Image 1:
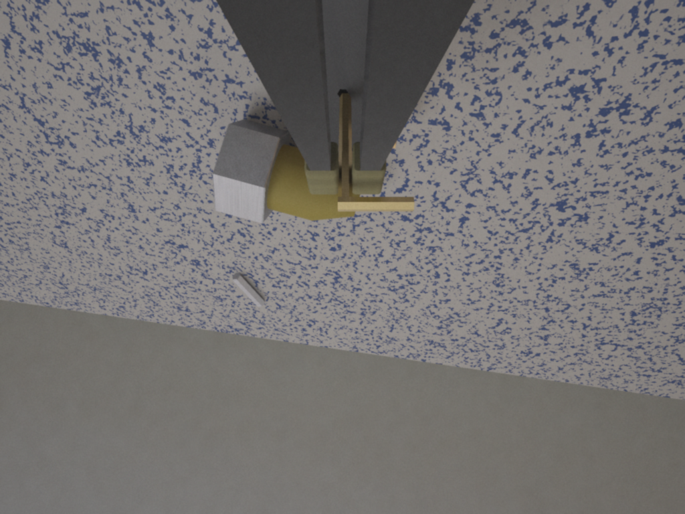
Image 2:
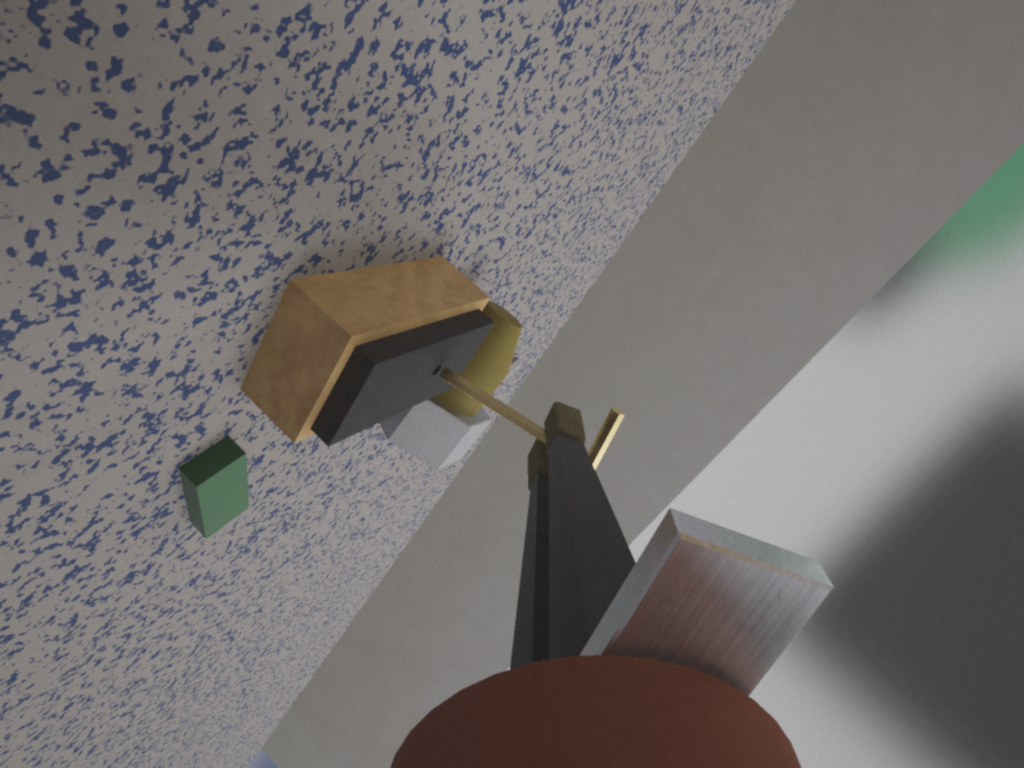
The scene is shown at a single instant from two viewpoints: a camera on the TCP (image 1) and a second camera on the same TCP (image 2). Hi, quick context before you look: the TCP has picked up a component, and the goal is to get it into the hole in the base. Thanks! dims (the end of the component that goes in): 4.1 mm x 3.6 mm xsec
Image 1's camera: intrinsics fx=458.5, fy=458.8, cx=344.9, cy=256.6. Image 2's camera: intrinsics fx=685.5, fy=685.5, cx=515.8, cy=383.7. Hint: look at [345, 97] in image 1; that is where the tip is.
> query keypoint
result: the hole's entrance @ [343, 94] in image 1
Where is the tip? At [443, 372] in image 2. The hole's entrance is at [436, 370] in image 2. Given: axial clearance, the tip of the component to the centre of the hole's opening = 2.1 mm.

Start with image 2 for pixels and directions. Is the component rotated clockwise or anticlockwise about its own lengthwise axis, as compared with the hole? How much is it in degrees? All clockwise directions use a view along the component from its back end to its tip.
Clockwise, 2°

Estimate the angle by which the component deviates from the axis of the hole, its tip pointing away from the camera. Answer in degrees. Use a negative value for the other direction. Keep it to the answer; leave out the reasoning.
6

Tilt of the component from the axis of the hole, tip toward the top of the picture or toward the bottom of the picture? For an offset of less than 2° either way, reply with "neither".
Down

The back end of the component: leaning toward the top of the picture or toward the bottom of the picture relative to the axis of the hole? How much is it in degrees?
Up, 9°
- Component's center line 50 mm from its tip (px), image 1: [345, 195]
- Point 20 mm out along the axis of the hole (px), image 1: [331, 127]
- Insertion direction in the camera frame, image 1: [0.19, -0.76, 0.62]
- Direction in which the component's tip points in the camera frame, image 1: [0.00, -0.77, 0.64]
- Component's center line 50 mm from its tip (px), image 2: [578, 458]
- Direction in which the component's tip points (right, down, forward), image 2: [-0.82, -0.50, 0.28]
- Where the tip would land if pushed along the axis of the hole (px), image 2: [438, 367]
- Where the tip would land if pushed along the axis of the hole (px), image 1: [346, 94]

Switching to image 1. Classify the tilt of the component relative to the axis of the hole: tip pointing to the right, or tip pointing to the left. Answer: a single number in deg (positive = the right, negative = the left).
-10
